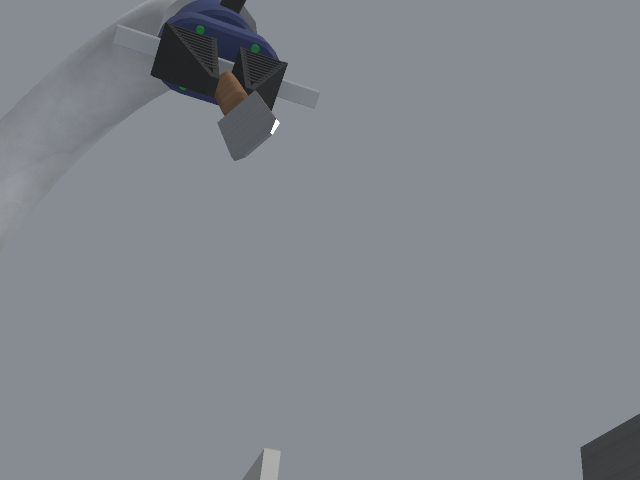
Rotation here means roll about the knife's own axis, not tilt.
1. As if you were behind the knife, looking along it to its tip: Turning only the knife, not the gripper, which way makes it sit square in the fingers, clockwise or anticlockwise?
Clockwise

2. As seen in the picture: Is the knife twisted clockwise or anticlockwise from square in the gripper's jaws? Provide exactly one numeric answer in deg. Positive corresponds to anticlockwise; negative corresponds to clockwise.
-32

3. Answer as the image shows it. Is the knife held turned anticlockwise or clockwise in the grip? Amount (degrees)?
Clockwise, 32°

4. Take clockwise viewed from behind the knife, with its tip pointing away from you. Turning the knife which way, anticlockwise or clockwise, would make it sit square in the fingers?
Clockwise
